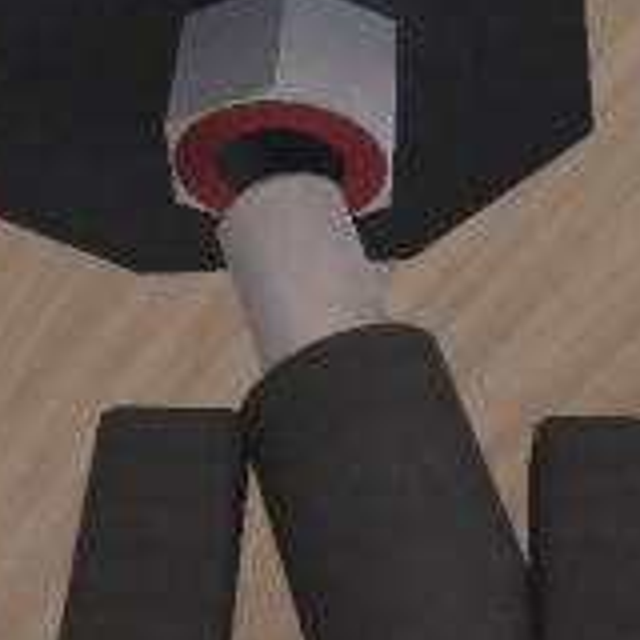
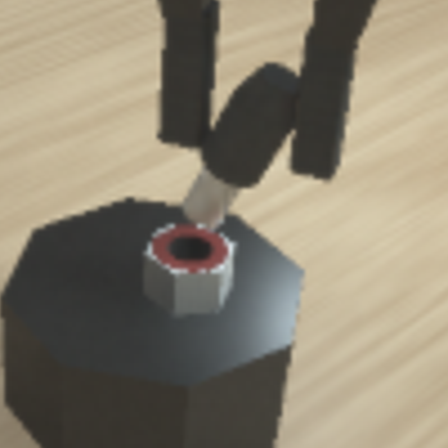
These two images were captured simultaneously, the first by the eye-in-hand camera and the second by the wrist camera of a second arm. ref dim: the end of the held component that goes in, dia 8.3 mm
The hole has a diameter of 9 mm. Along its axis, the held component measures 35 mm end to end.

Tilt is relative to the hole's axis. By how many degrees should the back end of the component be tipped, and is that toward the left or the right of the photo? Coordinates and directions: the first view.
21°, toward the left.
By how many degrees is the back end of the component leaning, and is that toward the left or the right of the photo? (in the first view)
21°, toward the right.
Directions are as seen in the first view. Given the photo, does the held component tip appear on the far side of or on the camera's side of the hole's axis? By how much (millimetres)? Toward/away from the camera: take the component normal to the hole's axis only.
3.6 mm to the camera's side
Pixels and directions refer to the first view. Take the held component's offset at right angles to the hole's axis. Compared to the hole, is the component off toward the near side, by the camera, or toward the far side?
Toward the near side, 3.6 mm.
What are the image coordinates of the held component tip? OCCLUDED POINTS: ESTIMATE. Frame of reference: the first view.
(275,201)
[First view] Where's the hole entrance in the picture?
(281,166)
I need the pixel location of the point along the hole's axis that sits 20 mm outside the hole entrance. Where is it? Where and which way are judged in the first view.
(250,439)
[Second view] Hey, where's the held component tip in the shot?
(199,216)
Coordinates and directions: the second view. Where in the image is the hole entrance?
(190,248)
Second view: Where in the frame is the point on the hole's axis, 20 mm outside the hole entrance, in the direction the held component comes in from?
(197,159)
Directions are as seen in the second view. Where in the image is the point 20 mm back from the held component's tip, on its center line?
(244,140)
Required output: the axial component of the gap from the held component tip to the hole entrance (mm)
5.3
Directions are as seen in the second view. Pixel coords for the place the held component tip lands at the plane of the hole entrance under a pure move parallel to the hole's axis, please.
(197,239)
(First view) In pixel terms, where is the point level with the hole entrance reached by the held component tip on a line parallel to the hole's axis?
(282,135)
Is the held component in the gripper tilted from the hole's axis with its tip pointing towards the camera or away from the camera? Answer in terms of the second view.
Away
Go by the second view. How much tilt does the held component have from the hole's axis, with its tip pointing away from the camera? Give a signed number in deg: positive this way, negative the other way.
6
